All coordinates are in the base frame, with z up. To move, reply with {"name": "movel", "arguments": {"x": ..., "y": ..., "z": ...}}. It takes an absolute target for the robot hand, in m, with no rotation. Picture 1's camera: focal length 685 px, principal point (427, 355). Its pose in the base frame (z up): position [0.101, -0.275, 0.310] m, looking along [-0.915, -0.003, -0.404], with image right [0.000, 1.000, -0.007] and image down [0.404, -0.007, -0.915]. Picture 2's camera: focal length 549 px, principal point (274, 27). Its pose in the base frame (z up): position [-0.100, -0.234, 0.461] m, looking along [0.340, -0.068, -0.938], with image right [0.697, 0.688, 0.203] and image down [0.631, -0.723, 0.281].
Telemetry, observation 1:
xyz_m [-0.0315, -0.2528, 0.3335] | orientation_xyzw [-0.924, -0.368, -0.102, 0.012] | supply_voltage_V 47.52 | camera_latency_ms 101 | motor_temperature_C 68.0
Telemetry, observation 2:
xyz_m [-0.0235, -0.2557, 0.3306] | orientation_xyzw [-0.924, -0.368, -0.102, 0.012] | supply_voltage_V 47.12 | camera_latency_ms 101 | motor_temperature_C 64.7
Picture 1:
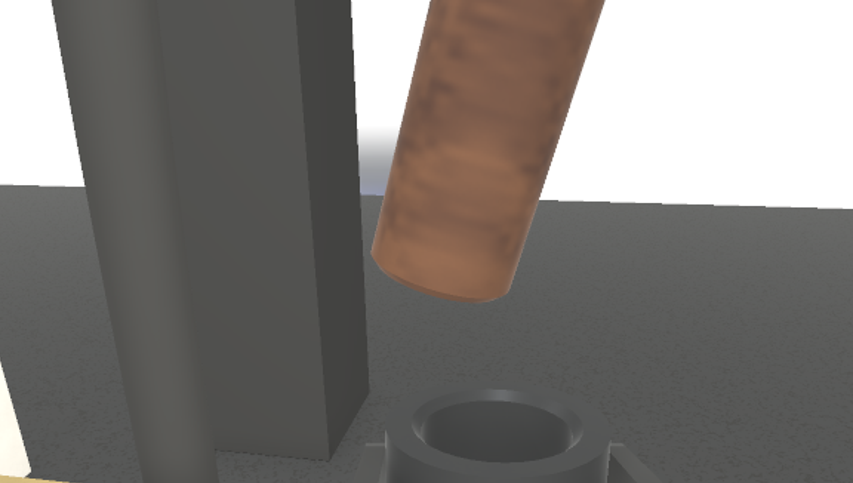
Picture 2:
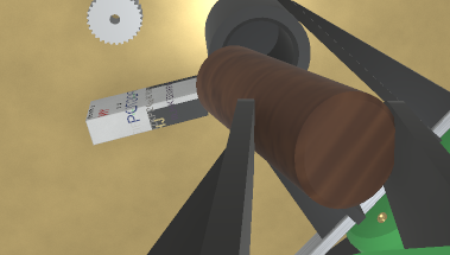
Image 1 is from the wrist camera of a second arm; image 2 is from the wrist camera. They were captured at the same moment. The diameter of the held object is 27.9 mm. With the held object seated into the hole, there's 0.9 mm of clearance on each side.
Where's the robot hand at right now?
[-0.0235, -0.2557, 0.3306]

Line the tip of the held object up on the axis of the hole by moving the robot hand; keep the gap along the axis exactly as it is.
{"name": "movel", "arguments": {"x": -0.0141, "y": -0.2444, "z": 0.3312}}
